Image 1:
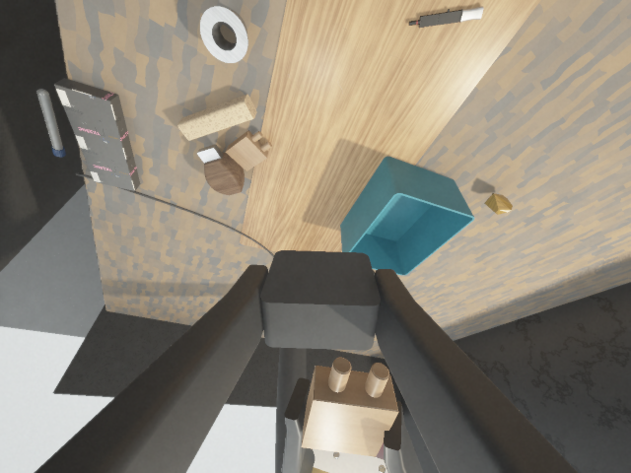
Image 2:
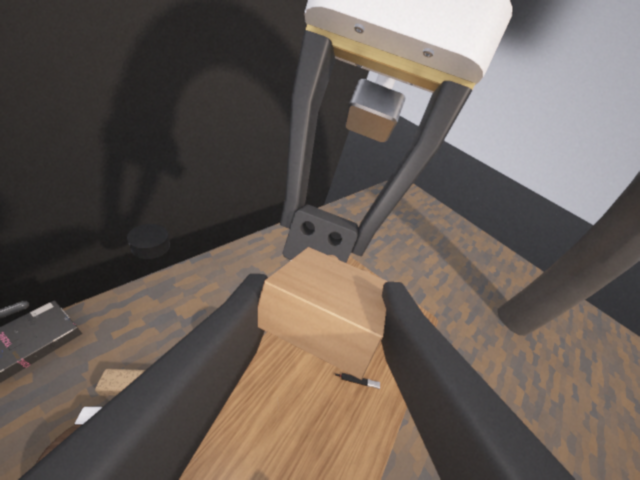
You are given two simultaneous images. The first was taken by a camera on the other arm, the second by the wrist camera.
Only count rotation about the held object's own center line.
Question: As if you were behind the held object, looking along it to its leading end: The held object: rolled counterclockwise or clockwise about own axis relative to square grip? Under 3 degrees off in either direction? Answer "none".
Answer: clockwise
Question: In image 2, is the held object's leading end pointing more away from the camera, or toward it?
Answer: away
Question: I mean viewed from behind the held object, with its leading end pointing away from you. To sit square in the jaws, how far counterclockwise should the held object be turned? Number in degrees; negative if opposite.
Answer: 16
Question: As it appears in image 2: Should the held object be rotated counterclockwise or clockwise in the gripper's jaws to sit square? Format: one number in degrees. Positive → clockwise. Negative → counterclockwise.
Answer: -16
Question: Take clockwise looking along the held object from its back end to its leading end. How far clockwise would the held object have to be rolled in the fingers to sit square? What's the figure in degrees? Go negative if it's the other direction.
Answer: -16
